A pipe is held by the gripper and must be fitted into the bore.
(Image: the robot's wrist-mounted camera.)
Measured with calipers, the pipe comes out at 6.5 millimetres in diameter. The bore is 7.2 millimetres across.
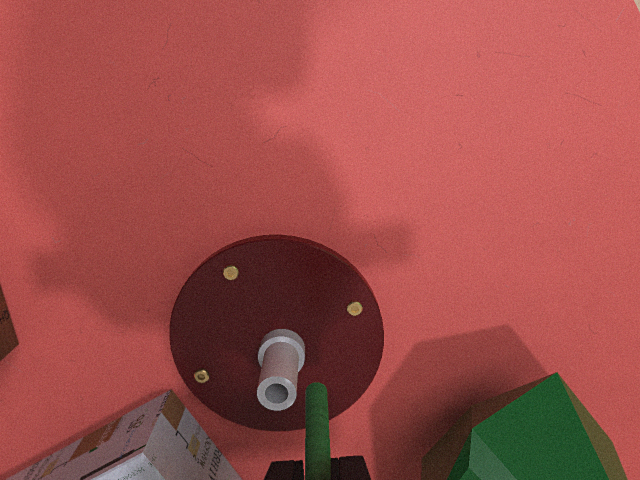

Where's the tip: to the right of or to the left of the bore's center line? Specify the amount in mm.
Right, 12.0 mm
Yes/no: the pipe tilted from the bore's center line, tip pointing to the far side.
No
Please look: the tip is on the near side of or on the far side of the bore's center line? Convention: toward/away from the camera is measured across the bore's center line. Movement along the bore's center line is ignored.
Near side
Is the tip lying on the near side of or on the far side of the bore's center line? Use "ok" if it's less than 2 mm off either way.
Near side
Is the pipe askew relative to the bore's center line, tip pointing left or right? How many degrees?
Left, 1°
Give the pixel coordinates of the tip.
[316, 391]
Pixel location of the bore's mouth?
[276, 393]
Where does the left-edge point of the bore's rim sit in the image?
[265, 392]
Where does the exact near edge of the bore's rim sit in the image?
[277, 383]
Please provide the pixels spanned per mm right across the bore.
3.2
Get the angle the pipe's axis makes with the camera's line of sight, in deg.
35°
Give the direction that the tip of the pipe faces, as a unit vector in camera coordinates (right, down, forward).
[-0.02, -0.33, 0.94]
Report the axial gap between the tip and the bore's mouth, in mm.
3.6 mm
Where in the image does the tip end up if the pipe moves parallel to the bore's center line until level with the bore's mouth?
[316, 384]
